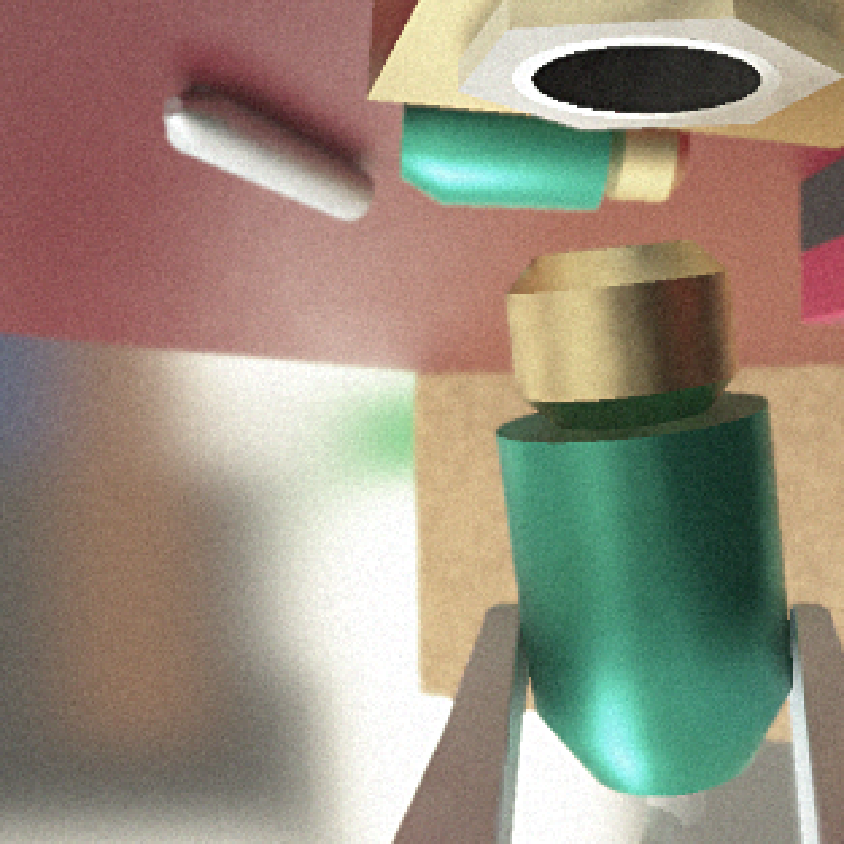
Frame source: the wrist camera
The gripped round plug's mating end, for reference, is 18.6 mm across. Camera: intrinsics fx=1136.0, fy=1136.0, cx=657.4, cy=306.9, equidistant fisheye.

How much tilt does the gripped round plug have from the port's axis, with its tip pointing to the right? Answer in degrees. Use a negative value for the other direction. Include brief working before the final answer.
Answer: Tip at (613, 247)
30 mm back along its center line: (652, 596)
If it were straight, that would be at (613, 612)
The difference has a component of 39.8 px to the right
At about 11.94 px/mm, that's 39.8 / 11.94 = 3.3 mm
Its rear end leans asin(3.3 / 30) = 6° that way, so its tip points to the left
So: -6
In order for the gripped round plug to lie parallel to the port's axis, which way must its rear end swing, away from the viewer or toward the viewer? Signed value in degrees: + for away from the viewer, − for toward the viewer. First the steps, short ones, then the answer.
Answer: If it were straight, the gripped round plug would be seen about 81° from end-on
It's seen about 90° from end-on
Its rear end leans 90 - 81 = 9° away from the viewer, so its tip points toward the viewer
So: -9
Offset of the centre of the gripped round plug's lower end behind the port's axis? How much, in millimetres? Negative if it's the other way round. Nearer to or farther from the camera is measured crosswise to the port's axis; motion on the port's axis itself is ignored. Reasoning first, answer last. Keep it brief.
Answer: Tip at (613, 247), port at (646, 81)
Gap along the axis ≈ 13.7 mm
Pushed straight in, it lands at (614, 88)
Its miss has a component of 6.5 px away from the viewer
Scale that way ≈ 3.55 px/mm
Offset = 6.5 / 3.55 = 1.8 mm
So: 1.8
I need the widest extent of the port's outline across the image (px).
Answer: 230 px
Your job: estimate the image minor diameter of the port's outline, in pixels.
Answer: 70 px
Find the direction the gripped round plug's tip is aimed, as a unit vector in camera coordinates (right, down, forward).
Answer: [-0.11, -0.99, -0.06]
